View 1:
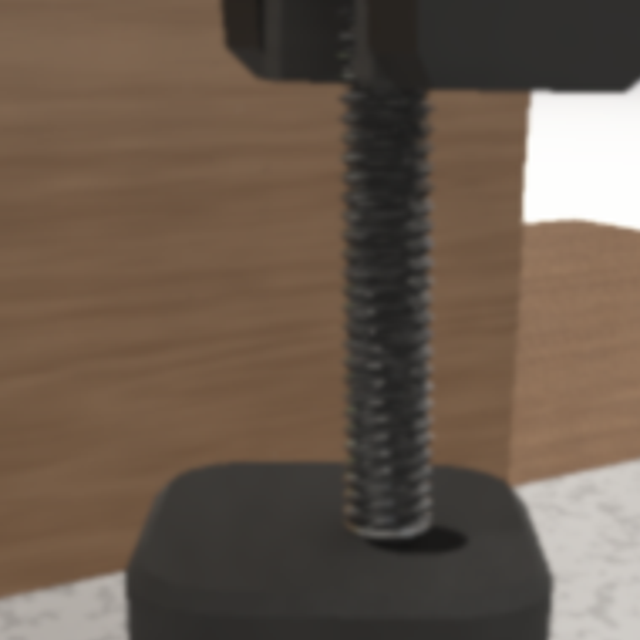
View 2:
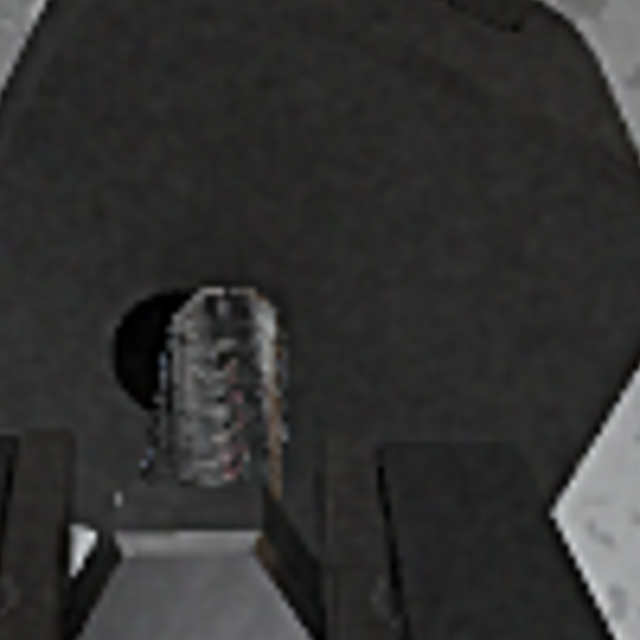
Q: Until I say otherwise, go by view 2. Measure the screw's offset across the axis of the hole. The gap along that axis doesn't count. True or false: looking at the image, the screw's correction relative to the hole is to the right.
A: False
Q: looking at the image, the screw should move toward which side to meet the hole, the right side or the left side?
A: the left side
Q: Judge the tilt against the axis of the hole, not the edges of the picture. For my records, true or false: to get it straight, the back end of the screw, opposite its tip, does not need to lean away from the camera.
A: False
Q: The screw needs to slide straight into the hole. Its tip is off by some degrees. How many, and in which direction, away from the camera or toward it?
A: 2 degrees, away from the camera.
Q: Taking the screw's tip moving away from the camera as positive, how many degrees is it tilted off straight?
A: 2°
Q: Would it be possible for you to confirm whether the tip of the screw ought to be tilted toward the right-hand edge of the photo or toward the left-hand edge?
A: It ought to be tilted toward the left-hand edge.
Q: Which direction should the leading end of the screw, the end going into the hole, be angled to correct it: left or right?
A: left
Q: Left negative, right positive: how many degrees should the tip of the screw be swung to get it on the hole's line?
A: -2°
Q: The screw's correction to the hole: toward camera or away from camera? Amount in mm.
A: Away from camera, 1.0 mm.
